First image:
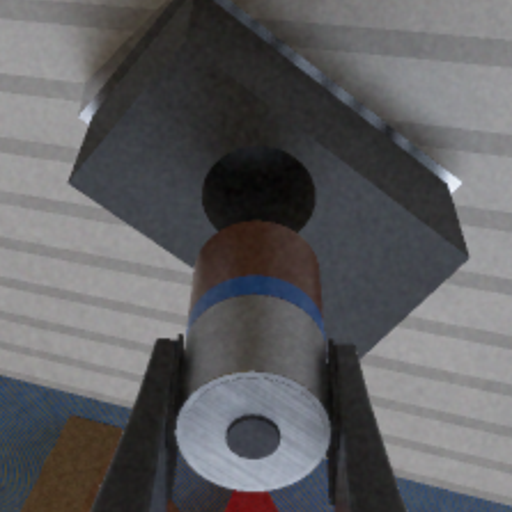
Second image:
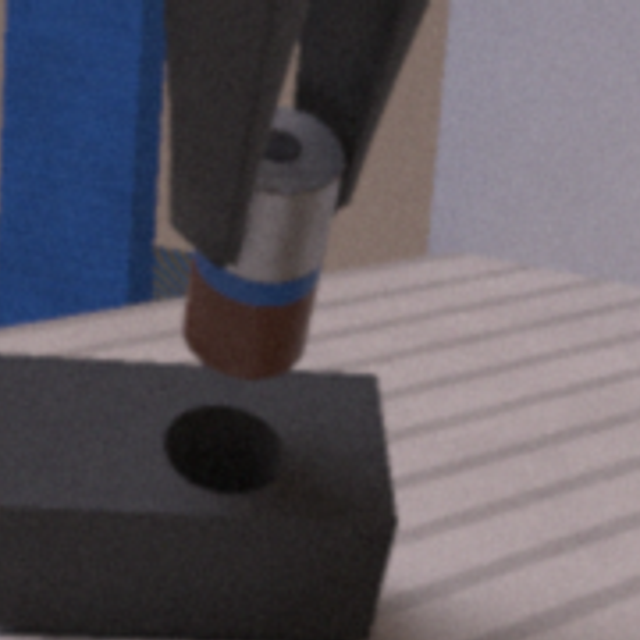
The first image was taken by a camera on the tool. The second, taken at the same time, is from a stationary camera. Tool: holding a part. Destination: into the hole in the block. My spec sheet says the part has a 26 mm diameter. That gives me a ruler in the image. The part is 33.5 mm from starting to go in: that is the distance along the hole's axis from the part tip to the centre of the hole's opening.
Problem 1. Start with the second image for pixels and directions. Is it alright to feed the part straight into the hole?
Yes. It's lined up and straight, so slide it straight in.
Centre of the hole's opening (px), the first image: (258, 197)
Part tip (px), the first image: (256, 274)
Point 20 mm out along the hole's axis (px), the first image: (257, 240)
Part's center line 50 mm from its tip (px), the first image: (253, 434)
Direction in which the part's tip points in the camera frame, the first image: [0.01, -0.49, 0.87]
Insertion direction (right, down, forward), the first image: [0.02, -0.49, 0.87]
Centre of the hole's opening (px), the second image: (224, 449)
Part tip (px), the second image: (244, 335)
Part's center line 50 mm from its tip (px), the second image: (278, 148)
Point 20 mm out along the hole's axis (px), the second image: (236, 383)
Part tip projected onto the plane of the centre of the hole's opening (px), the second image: (223, 449)
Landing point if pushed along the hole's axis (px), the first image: (259, 198)
